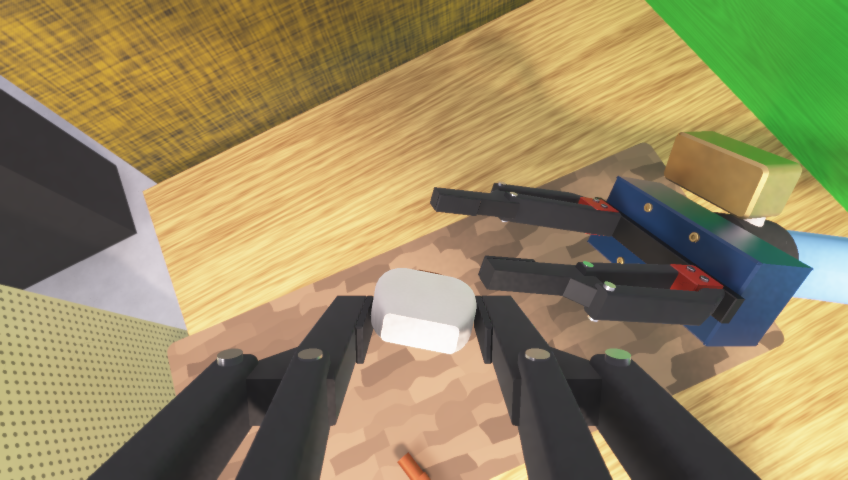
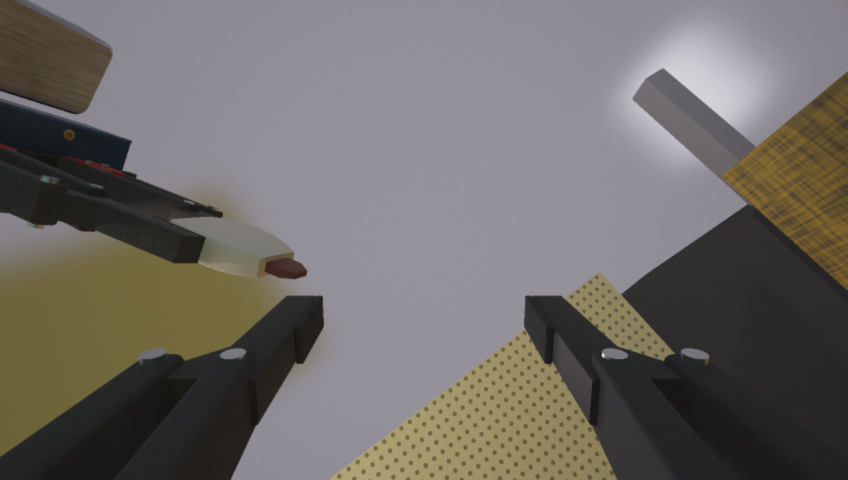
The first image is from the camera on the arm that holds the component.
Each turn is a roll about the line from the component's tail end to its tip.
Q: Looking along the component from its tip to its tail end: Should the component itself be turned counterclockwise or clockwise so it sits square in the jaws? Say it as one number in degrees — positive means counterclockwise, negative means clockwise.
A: -11

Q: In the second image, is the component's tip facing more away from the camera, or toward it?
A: Toward
